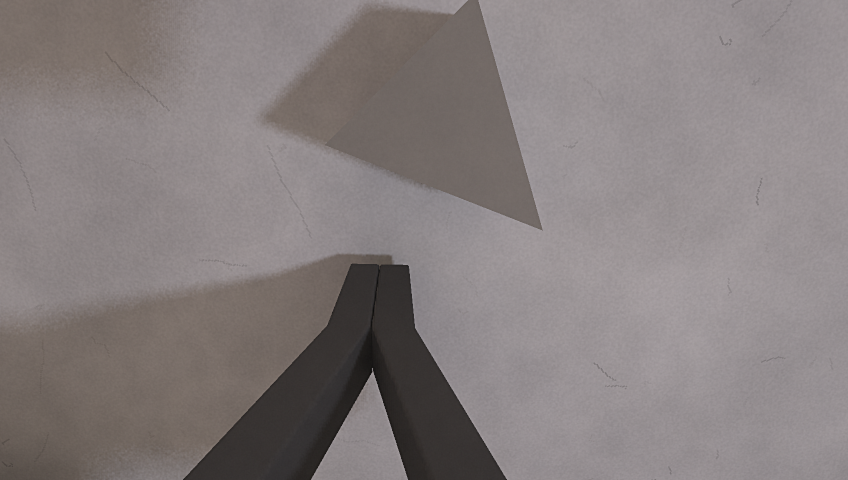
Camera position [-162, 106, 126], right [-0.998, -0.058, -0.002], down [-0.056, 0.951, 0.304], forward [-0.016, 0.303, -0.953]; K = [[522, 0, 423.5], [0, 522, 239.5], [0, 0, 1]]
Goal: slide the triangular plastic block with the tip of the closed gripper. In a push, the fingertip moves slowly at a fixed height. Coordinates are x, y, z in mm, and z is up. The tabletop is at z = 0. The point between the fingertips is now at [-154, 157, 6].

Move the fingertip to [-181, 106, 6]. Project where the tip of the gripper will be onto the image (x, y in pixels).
[510, 79]

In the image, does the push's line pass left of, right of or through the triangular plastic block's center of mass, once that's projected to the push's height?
Right of it

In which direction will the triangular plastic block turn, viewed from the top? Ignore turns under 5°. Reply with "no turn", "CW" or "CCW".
CCW
